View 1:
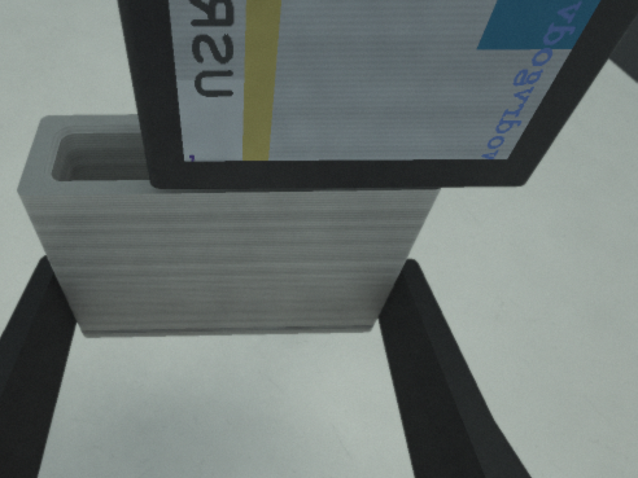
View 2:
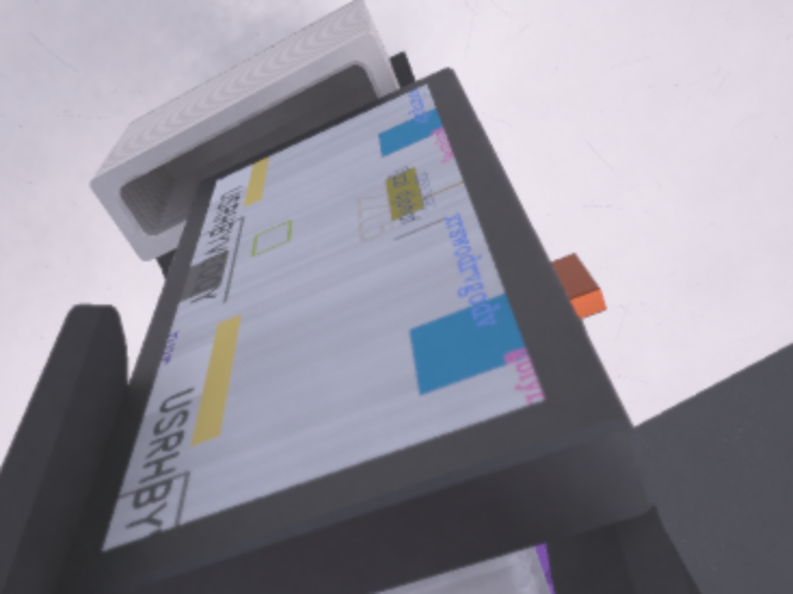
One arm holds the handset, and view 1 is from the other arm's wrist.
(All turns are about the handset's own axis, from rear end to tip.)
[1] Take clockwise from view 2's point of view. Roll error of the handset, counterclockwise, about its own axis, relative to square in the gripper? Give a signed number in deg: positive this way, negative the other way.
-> 26
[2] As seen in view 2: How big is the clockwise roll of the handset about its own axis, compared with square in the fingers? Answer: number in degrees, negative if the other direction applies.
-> -26
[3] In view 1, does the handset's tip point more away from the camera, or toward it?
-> away
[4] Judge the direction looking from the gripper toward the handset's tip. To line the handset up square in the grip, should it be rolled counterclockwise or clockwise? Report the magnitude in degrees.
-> 26° clockwise
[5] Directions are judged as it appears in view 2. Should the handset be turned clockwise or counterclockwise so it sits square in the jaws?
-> clockwise
